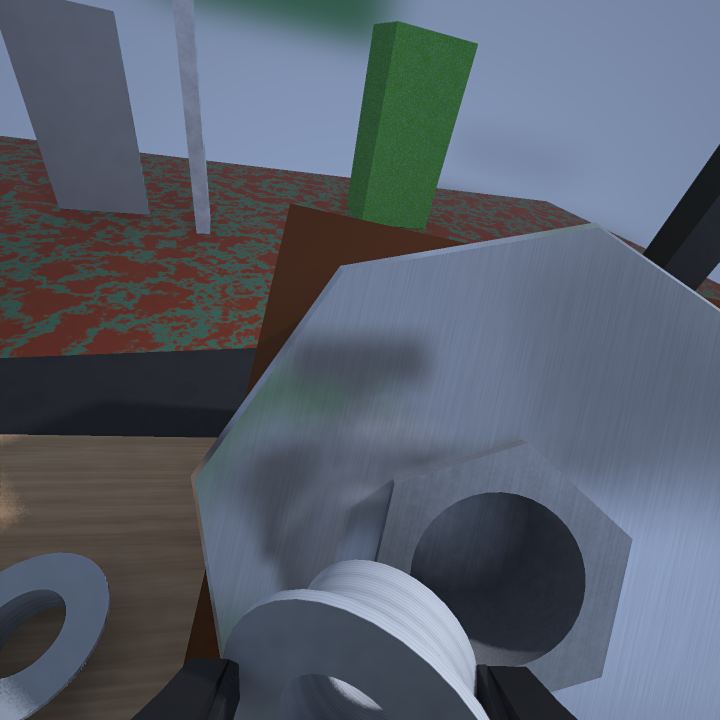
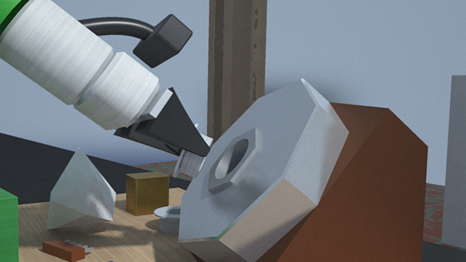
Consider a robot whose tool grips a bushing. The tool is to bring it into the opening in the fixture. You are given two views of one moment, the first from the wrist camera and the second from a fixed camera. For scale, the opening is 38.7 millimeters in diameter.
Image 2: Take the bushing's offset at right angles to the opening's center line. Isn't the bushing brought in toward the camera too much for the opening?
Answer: No
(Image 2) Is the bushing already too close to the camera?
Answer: No
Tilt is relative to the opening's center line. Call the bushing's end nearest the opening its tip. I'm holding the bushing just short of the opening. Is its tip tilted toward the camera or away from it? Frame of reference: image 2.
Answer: Toward the camera.
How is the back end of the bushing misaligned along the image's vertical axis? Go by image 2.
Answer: Tilted down
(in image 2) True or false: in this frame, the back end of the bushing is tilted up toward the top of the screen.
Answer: False
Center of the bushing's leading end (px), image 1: (382, 644)
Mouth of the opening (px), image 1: (497, 579)
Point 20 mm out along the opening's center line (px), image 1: (545, 654)
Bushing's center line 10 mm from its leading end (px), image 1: (363, 696)
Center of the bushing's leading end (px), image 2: (204, 158)
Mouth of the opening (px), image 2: (231, 158)
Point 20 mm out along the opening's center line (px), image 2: (212, 143)
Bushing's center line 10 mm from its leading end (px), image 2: (193, 153)
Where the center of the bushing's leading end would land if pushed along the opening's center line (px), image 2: (213, 165)
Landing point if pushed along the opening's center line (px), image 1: (379, 609)
